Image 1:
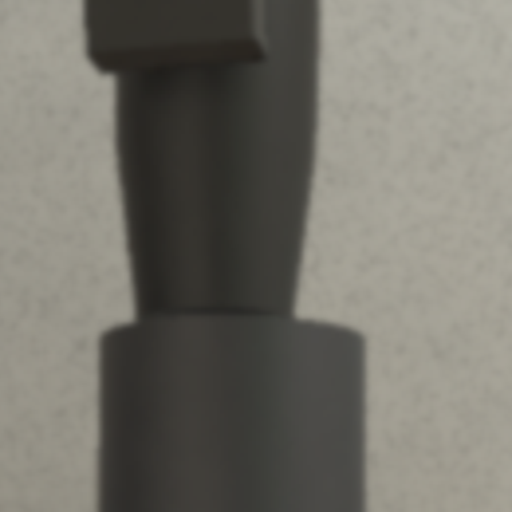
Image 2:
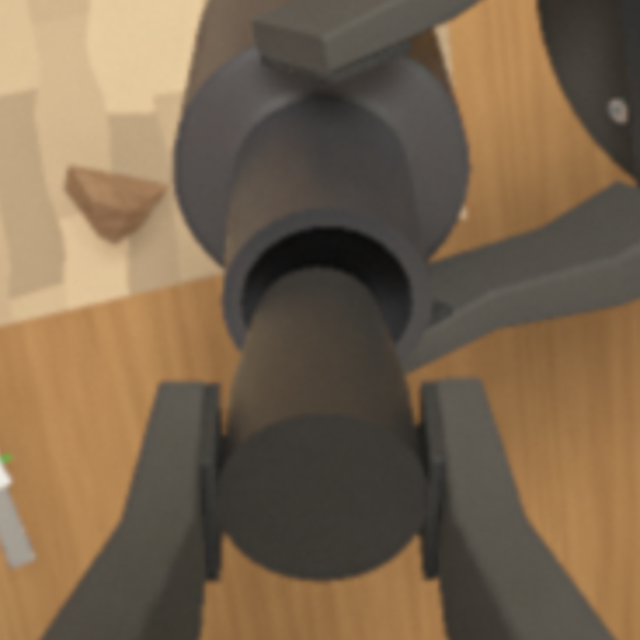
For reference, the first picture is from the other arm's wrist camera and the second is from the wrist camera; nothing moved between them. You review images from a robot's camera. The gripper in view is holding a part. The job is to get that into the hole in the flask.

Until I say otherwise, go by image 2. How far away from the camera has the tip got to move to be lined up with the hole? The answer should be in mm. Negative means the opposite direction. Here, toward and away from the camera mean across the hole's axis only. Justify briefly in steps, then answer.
Image 2: tip at (317,325), hole at (326,303)
Image 1: tip at (214,322), hole at (232,339)
Let g be the gap along the axis, d the offset away from image 2's camera, and s the offset to the right in image 2
s ≈ -1.4 mm
In image 2 it looks 2.9 mm out along the axis: 0.49 g + 0.87 d + 0.01 s = 2.9
In image 1 it looks 1.8 mm out along the axis: 0.98 g - 0.02 d + 0.17 s = 1.8
Solving: g = 2.1 mm, d = 2.2 mm
So: -2.2
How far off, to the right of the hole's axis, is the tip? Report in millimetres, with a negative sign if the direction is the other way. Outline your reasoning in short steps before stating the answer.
Tip at (317,325), hole at (326,303)
Gap along the axis ≈ 2.1 mm
Pushed straight in, it lands at (317,317)
Its miss has a component of 10.1 px to the left
Scale that way ≈ 7.46 px/mm
Offset = 10.1 / 7.46 = 1.4 mm
So: -1.4
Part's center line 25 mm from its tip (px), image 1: (216,101)
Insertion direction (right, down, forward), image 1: [-0.01, 1.00, -0.04]
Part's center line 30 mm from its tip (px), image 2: (321,456)
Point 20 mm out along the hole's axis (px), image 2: (330,384)
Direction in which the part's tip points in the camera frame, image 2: [0.02, -0.53, 0.85]
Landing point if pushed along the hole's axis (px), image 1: (214,341)
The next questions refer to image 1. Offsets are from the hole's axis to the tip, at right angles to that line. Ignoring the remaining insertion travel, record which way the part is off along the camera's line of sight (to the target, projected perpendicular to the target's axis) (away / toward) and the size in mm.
Away, 1.6 mm
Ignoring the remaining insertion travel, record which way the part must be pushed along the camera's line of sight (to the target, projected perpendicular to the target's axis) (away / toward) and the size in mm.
Toward, 1.6 mm
